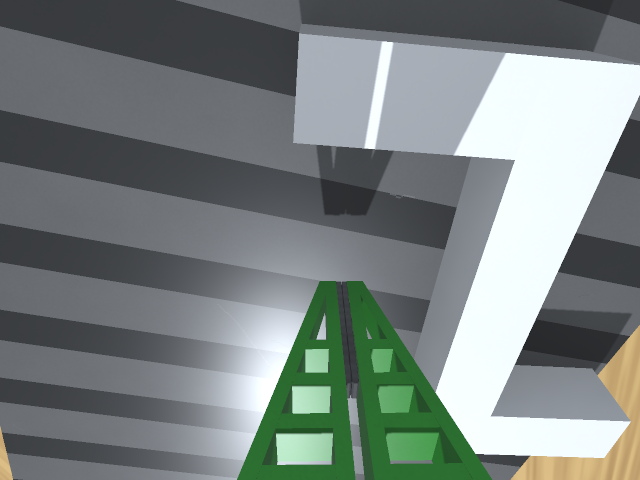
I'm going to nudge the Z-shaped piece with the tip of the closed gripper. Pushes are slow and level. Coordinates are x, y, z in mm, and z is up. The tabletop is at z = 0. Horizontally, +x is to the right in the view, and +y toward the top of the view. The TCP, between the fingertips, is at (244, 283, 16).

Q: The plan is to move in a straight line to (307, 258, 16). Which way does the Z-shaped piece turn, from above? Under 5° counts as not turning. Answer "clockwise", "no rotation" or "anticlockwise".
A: anticlockwise

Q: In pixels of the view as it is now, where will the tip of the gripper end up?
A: (526, 343)

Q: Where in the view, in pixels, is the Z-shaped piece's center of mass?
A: (485, 288)
